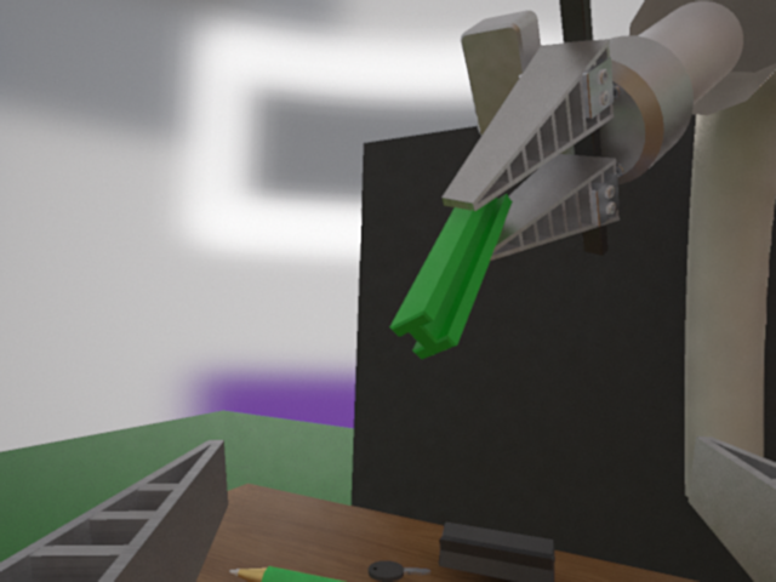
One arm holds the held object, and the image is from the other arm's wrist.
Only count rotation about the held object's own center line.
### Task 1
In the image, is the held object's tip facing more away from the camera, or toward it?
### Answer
Toward

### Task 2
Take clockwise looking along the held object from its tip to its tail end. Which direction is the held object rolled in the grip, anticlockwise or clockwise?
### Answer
Anticlockwise

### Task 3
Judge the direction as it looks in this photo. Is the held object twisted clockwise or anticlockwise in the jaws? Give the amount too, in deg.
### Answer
28° anticlockwise
